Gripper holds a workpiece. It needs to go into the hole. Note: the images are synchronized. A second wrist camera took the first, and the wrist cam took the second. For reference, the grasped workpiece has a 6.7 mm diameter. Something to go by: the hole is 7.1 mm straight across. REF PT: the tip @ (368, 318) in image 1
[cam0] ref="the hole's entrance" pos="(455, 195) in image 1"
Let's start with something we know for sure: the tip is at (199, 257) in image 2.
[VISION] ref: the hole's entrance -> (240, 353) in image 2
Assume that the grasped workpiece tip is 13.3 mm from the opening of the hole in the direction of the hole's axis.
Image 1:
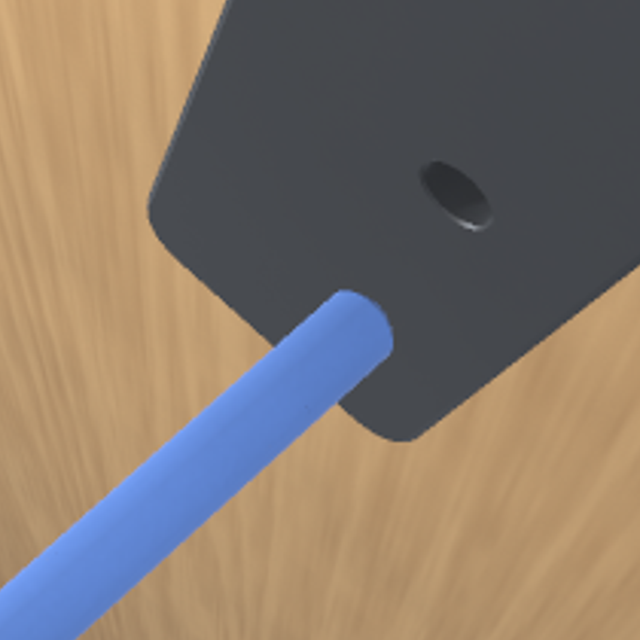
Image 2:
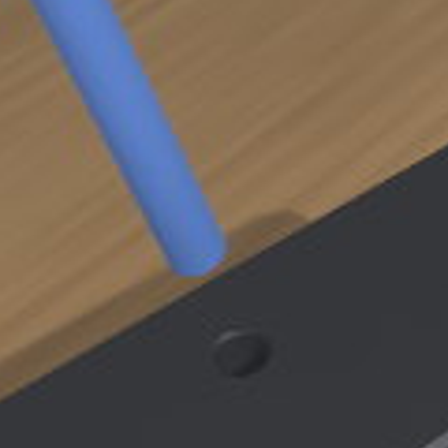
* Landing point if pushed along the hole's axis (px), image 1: (470, 203)
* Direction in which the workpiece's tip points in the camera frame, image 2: [0.36, 0.77, 0.53]
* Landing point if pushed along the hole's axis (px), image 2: (227, 351)
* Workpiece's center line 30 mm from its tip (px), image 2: (99, 58)

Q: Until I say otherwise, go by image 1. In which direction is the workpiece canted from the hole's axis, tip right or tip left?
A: Right

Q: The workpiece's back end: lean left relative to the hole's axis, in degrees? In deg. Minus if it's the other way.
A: +6

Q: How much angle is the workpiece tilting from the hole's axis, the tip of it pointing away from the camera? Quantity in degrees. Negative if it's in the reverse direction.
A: +10
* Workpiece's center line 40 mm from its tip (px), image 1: (23, 627)
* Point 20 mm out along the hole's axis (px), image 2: (197, 209)
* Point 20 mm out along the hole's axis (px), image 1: (301, 369)

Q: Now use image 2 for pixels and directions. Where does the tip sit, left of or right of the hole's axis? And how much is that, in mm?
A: Left, 1.3 mm

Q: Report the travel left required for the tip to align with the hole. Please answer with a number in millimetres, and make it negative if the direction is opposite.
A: -1.3

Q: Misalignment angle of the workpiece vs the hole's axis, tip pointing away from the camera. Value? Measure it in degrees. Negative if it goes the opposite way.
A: +9
